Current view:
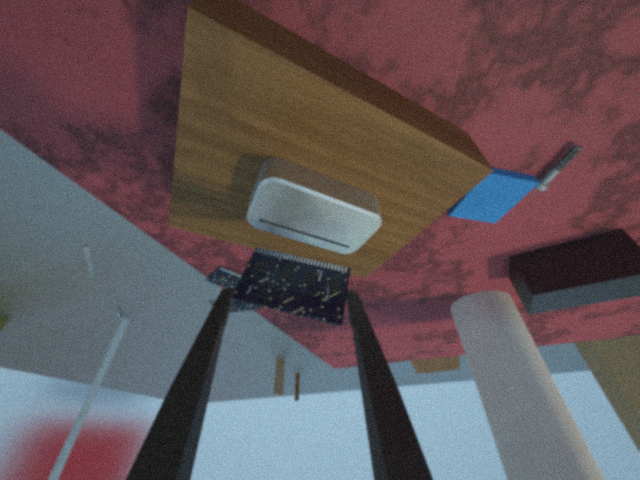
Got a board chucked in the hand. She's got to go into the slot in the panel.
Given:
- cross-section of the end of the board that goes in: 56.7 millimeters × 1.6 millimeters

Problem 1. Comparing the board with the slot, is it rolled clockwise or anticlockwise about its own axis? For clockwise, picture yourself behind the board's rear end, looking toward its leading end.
anticlockwise
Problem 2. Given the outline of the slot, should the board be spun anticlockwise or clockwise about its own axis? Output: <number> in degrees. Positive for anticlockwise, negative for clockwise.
-21
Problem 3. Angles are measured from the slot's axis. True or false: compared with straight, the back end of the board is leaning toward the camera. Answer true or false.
true
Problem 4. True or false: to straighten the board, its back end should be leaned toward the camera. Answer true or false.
false
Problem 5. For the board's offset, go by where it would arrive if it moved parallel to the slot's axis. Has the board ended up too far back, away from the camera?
Yes
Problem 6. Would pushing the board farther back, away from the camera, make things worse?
Yes
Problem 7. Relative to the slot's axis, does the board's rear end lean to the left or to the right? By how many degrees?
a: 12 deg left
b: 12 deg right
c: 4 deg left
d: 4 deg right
a
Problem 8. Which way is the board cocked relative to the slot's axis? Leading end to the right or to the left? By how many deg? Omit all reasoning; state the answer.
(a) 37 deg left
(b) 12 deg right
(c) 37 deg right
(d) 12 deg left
b
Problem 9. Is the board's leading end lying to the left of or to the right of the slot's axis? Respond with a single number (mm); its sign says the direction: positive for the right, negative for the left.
-2.1
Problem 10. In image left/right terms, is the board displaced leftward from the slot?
Yes
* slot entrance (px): (306, 234)
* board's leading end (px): (302, 258)
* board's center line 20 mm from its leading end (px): (293, 285)
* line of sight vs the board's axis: 51 deg
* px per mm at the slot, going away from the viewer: 1.1
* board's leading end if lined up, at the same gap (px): (306, 248)
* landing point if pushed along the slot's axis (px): (303, 244)
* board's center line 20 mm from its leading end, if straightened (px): (301, 288)
